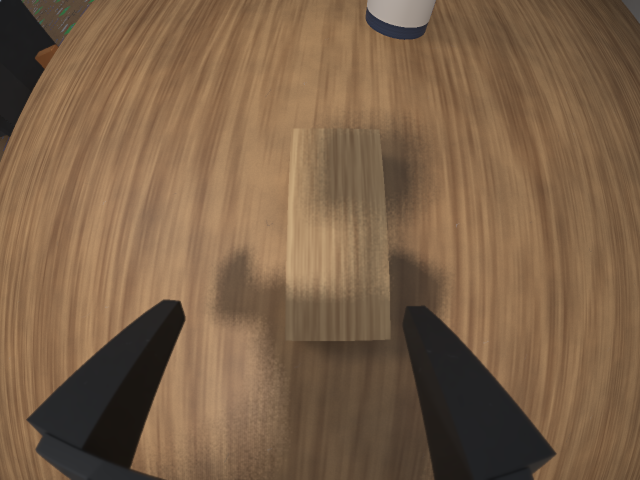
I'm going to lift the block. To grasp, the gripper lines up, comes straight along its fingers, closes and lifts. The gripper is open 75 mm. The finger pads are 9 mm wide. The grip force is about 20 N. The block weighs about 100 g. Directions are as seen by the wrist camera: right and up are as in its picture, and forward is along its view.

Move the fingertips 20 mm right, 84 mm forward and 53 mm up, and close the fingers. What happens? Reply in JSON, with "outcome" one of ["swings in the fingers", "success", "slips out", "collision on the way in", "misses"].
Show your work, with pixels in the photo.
Open fingertips: (274, 192) and (397, 194)
Their height above the table: 8 mm
Way in: clear.
The fingers overlap it by 29 mm from their tips.
Width at the pads: 51 mm
Once gripped, the pads press on it head-on.
Weight: about 100 g
Center of mass: (336, 231)
The pads can hold that.
Answer: {"outcome": "success"}
